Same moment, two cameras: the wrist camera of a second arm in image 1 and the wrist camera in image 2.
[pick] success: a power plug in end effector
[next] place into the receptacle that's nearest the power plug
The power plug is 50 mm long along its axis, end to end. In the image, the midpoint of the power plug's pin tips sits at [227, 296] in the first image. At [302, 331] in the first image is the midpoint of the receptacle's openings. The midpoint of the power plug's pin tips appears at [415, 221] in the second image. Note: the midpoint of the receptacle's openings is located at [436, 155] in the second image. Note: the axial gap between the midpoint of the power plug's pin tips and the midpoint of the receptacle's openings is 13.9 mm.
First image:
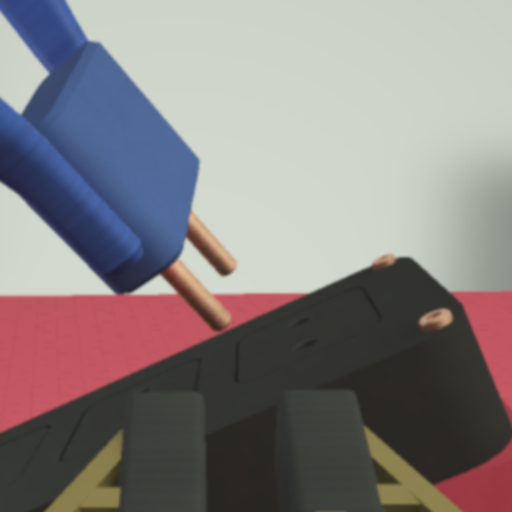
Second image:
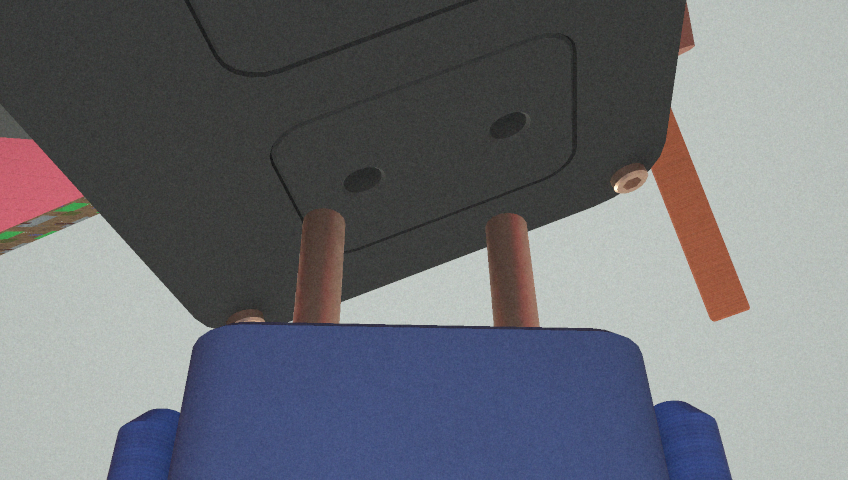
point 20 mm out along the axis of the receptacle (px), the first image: [261, 241]
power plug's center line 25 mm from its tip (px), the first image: [141, 202]
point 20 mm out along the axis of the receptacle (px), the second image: [495, 291]
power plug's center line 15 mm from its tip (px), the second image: [417, 336]
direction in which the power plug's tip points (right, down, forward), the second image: [-0.02, -0.73, 0.68]
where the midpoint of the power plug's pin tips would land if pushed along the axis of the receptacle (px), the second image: [376, 123]
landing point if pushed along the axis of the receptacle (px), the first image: [257, 359]
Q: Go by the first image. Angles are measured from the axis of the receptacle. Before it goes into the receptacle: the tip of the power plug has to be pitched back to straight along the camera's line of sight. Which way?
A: Toward the lens
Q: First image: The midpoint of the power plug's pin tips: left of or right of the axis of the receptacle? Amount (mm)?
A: 10.5 mm left
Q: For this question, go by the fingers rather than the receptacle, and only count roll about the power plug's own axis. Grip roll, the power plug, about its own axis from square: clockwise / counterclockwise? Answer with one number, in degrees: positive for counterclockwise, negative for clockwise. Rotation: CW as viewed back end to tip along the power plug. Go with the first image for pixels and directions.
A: -3
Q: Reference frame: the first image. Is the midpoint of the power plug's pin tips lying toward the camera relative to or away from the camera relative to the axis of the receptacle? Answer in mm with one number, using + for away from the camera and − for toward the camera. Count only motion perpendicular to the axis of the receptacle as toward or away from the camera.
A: -5.1
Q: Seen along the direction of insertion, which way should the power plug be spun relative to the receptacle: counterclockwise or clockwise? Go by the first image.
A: It should be spun counterclockwise.
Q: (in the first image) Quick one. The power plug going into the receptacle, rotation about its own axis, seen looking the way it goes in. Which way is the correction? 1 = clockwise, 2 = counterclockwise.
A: 2
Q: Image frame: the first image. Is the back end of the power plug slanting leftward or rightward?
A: It slants leftward.
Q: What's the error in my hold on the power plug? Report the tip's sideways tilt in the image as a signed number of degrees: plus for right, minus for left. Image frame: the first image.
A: 15°
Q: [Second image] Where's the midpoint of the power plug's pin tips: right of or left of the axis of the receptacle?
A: left
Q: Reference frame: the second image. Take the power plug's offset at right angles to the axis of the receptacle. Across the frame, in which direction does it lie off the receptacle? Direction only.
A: left
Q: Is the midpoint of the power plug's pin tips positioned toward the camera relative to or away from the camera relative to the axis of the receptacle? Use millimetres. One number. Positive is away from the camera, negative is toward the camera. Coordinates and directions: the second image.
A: -10.5
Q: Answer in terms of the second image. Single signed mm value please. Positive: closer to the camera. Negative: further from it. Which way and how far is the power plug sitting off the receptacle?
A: 10.5
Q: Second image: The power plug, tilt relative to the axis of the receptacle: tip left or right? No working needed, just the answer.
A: right
